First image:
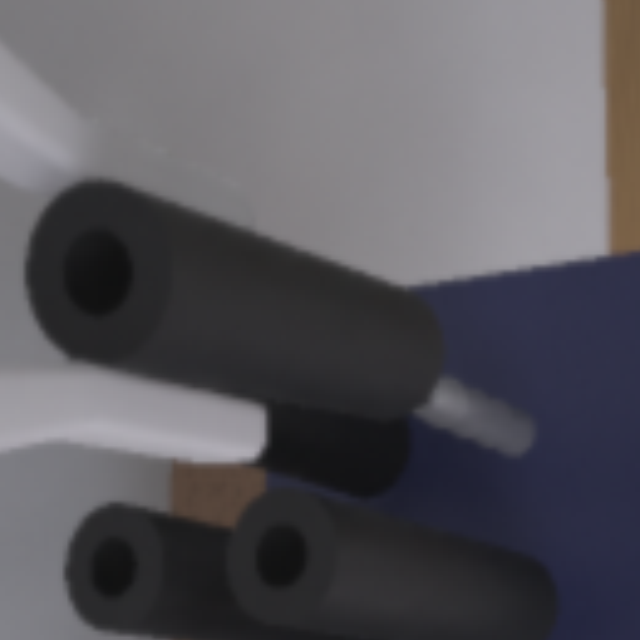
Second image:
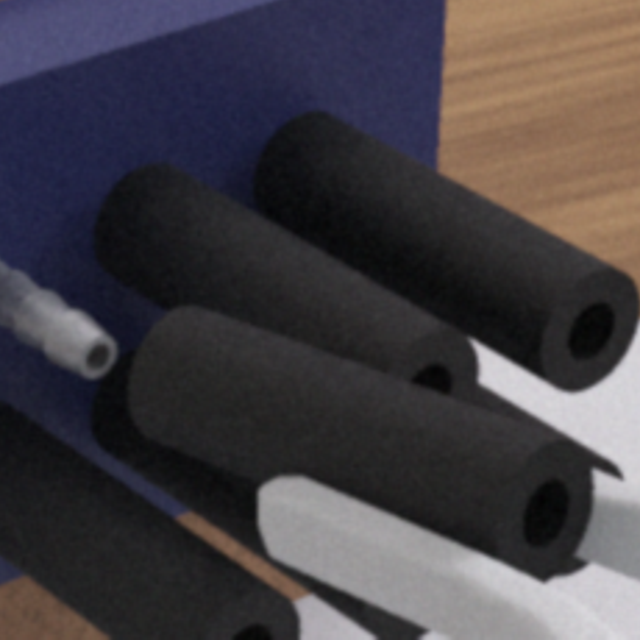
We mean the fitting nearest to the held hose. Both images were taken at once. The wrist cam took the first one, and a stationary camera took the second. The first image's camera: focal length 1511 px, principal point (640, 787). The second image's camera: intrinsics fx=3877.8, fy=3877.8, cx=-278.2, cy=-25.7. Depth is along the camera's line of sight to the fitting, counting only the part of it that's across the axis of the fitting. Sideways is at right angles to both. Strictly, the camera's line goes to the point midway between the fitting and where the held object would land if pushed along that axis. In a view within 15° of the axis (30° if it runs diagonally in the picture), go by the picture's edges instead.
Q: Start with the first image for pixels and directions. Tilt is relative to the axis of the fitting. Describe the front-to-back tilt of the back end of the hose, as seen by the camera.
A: Leaning toward the camera
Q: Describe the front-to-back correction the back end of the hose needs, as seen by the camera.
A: Leaning away from the camera
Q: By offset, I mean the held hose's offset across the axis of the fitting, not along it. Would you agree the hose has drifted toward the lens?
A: Yes
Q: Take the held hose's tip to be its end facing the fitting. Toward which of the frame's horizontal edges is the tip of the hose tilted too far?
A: Toward the top edge
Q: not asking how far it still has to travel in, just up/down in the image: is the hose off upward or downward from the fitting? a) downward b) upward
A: b
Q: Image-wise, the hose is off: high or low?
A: High
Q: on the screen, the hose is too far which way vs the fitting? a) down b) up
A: b
